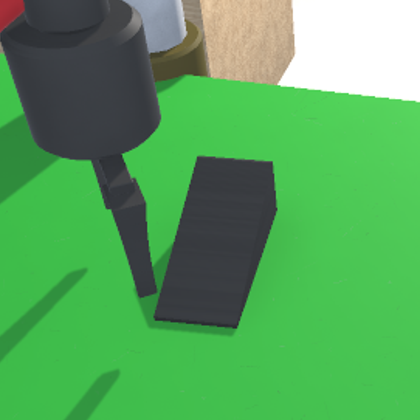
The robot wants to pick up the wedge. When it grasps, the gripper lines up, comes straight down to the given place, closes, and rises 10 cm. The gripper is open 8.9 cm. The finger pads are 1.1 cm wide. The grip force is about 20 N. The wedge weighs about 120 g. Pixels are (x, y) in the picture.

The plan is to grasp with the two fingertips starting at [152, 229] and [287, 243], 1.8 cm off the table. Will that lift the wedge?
Yes.
